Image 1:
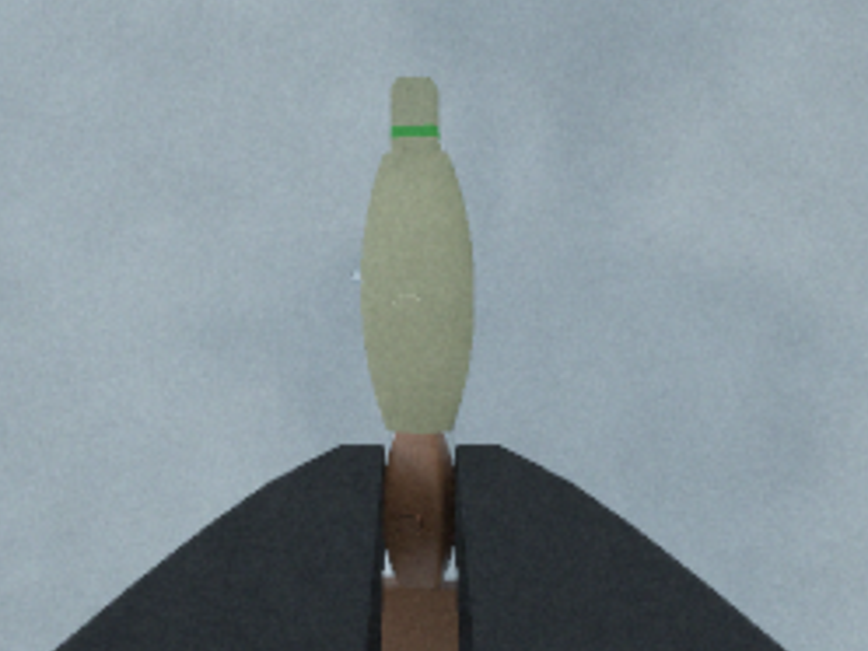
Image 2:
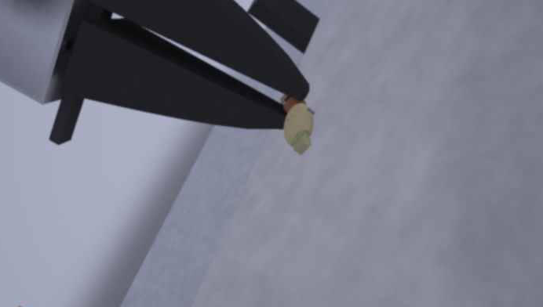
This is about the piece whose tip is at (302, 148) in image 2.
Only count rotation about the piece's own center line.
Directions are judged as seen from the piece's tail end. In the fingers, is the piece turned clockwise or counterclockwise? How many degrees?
counterclockwise, 16°

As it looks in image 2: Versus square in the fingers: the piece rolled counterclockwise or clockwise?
clockwise
